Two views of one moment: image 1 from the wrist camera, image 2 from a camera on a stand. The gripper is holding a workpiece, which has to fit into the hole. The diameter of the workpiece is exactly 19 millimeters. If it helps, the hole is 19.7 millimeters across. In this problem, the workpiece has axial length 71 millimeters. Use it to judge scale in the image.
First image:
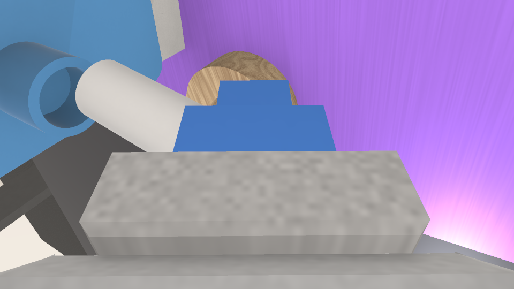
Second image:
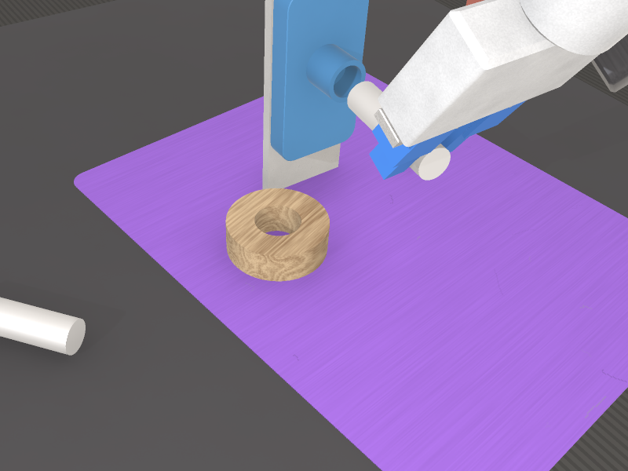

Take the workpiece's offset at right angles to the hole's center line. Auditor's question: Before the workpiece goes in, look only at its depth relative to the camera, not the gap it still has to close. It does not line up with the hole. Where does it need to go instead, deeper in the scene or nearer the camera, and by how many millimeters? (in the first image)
Nearer the camera, 1.4 mm

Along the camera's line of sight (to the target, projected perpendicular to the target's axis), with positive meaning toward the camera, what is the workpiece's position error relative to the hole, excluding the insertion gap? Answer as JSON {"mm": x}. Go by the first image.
{"mm": -1.4}

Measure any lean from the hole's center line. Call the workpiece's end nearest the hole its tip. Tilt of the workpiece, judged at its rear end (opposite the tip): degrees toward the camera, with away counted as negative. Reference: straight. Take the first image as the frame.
-5°

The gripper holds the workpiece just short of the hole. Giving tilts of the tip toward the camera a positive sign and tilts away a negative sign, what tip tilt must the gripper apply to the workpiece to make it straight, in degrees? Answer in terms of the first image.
-5°

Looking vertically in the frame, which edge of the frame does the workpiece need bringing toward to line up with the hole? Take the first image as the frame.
The bottom edge

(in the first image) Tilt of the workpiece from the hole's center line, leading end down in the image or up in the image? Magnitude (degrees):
Up, 6 degrees
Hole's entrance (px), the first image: [70, 98]
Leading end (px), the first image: [103, 89]
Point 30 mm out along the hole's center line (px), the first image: [140, 127]
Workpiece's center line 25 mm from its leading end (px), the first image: [165, 123]
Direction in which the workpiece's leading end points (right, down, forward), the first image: [-0.84, -0.44, 0.31]
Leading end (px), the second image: [361, 96]
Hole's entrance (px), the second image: [347, 81]
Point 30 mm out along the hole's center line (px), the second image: [381, 106]
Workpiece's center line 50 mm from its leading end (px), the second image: [411, 142]
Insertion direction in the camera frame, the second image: [-0.58, -0.56, 0.58]
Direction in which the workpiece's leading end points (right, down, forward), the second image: [-0.47, -0.59, 0.65]
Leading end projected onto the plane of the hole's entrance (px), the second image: [351, 88]
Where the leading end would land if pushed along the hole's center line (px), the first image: [82, 81]

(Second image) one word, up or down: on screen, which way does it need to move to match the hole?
up

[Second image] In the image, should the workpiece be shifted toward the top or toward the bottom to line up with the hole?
Toward the top

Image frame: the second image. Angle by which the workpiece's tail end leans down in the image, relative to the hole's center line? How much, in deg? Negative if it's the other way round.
5

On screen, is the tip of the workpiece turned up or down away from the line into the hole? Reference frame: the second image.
up
